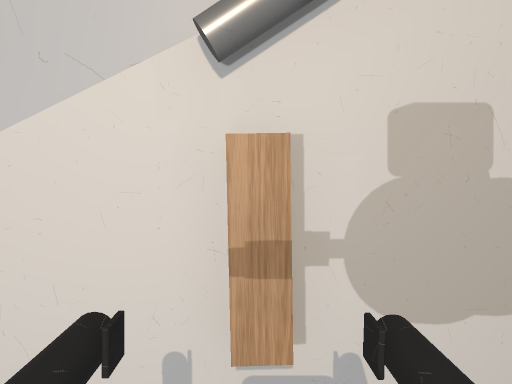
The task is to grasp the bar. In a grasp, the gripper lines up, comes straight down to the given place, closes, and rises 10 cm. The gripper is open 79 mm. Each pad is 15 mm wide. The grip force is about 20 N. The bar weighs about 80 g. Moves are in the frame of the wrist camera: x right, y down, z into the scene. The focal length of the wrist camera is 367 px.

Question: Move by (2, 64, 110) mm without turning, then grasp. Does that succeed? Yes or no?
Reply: No
